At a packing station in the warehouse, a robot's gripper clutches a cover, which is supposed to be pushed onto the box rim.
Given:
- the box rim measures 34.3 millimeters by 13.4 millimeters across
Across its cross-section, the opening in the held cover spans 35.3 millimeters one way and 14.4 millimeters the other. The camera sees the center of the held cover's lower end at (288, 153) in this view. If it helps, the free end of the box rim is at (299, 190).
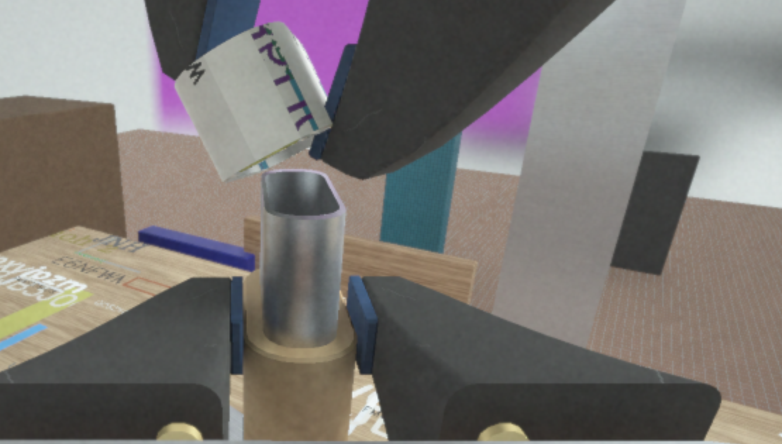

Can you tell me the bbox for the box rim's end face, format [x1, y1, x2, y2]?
[261, 168, 345, 219]
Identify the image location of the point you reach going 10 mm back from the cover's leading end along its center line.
(263, 101)
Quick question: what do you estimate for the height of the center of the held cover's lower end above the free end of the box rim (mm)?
6.9
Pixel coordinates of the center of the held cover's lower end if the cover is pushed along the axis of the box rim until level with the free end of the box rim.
(287, 191)
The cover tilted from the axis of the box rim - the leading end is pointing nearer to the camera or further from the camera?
nearer
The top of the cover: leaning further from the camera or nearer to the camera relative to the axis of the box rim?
further
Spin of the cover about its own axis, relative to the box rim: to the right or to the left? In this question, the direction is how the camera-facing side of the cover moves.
left
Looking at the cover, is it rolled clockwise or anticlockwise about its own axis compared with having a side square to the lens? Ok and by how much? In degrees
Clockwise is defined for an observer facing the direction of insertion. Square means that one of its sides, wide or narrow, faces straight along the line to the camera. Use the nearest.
8° clockwise
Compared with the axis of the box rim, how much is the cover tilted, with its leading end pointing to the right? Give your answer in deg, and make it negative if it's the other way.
28
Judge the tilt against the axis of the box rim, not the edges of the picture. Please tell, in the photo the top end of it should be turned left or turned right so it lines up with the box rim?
right
